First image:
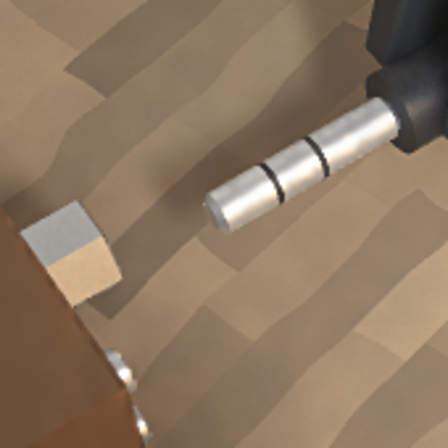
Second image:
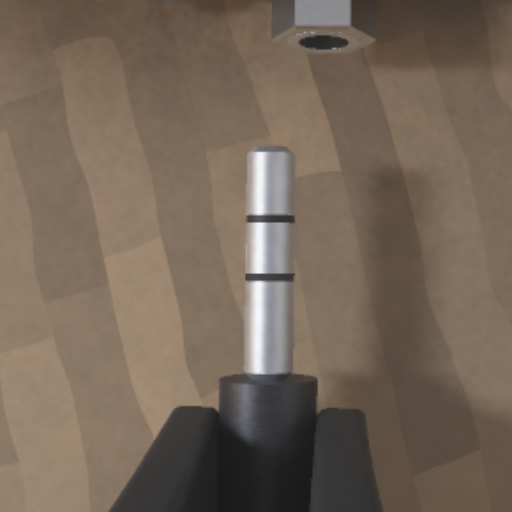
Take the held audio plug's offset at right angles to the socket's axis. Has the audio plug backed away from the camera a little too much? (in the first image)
No
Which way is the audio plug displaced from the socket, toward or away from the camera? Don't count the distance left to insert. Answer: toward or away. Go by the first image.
toward
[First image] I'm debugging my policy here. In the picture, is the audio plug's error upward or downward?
Downward
